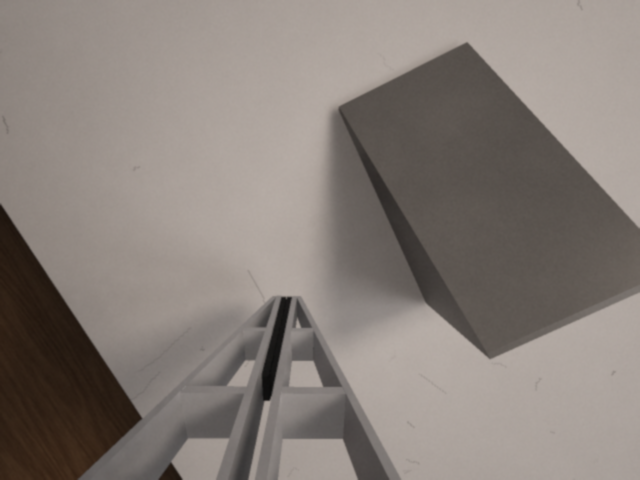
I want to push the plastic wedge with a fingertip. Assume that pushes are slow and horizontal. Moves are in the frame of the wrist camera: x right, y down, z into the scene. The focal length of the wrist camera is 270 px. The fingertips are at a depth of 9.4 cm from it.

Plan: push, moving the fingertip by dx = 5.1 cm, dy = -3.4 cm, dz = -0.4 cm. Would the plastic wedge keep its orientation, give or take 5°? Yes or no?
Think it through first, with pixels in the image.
The push goes from (287, 305) to (436, 205).
In the image, it goes mostly right.
The center of mass is at (476, 210). Projected to the push's height, it's at (485, 210).
The push's line passes above the center of mass.
Pushing right, above the center of mass, turns it clockwise.
Answer: No

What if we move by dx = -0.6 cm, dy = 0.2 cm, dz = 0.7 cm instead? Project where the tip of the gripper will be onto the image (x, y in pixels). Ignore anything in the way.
(272, 305)

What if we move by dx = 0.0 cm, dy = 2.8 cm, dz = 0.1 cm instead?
(287, 383)

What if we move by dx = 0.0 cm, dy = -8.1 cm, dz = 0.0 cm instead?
(287, 73)
